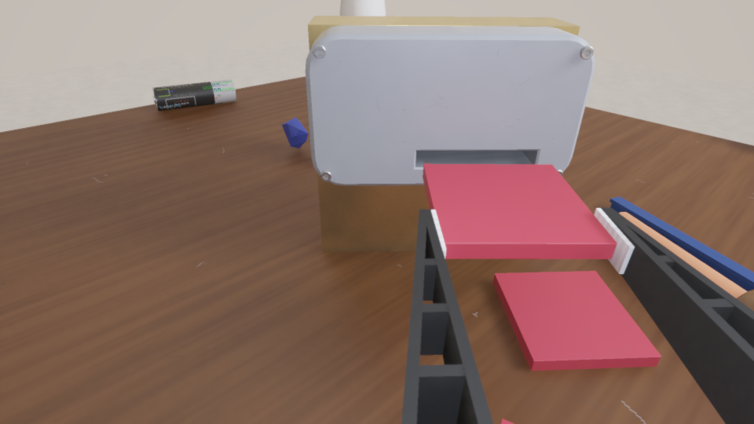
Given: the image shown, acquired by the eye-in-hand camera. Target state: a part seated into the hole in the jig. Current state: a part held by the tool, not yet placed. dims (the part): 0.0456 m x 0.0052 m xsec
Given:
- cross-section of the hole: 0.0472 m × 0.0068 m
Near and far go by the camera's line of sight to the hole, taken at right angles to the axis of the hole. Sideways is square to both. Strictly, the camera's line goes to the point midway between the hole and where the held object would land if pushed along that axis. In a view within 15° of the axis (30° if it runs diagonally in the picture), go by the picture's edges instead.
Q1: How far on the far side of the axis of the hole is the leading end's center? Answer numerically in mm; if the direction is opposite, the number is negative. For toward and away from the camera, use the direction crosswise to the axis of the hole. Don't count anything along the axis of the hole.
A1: -1.6
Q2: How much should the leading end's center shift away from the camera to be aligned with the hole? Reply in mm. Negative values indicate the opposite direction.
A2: 1.6
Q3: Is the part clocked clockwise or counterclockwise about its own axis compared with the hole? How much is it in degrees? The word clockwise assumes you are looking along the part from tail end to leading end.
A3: 0 deg
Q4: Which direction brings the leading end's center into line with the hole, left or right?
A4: Left
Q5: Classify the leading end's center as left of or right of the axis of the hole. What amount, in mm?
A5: 1.1 mm right
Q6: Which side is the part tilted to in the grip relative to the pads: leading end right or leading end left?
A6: Right
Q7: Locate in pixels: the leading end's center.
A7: x=486, y=170
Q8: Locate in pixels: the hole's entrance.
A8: x=476, y=159
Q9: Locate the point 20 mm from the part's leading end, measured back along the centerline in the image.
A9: x=500, y=198
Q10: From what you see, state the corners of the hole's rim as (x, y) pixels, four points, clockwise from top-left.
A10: x=416, y=151, x=538, y=151, x=535, y=167, x=415, y=167
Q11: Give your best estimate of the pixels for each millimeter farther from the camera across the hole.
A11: 2.3
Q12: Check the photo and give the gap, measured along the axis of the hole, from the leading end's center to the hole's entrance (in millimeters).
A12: 14.4
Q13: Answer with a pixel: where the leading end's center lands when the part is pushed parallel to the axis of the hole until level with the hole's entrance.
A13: x=477, y=154
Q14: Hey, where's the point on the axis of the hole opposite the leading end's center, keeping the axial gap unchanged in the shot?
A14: x=485, y=175
